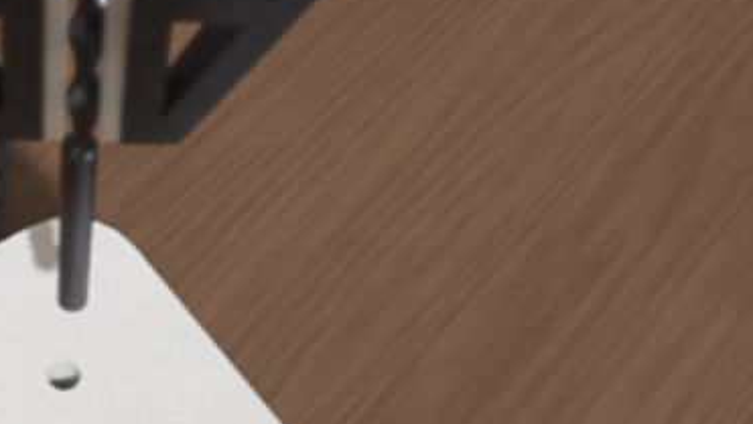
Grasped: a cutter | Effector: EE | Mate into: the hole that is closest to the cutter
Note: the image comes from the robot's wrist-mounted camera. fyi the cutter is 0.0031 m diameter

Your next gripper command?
It's lined up and straight, so slide it straight in.
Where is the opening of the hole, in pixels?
(63, 375)
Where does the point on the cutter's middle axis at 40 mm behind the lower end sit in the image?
(86, 12)
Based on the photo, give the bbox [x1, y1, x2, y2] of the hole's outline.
[46, 359, 81, 391]
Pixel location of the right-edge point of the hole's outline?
(81, 376)
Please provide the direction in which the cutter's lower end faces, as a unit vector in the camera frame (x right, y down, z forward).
[-0.03, 0.64, 0.77]
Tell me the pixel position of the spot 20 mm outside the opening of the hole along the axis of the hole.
(68, 269)
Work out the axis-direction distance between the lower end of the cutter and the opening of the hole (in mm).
14.8 mm
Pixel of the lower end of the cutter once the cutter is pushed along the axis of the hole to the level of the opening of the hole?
(68, 376)
